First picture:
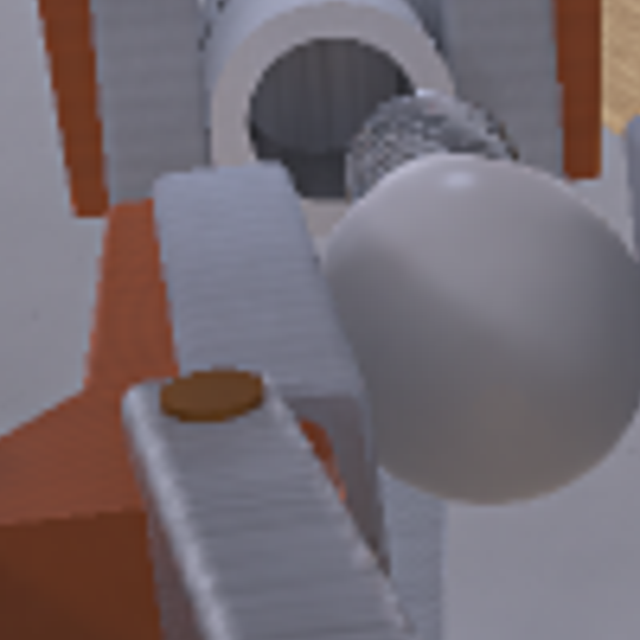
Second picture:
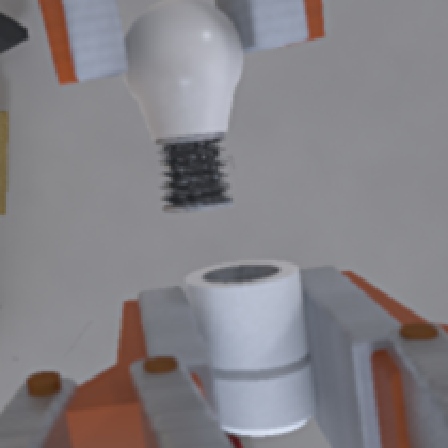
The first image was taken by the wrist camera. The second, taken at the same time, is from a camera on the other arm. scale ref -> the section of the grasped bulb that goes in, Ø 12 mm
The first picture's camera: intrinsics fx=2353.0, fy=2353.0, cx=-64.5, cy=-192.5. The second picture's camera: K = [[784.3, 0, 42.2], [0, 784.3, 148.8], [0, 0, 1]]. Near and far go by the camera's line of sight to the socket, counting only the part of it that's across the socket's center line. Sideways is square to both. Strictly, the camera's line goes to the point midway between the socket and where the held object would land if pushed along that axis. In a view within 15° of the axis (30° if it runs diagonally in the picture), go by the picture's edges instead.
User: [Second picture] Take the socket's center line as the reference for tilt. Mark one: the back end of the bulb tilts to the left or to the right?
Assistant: right
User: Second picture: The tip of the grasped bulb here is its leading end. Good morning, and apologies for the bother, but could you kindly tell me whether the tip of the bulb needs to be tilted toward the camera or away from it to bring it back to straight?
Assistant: Away
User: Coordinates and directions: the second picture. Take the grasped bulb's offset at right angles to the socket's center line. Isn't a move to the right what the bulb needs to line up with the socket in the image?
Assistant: Yes
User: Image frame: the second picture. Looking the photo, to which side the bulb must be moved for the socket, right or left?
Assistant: Right
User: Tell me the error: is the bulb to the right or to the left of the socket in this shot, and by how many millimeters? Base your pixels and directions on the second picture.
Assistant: To the left, 5.3 millimeters
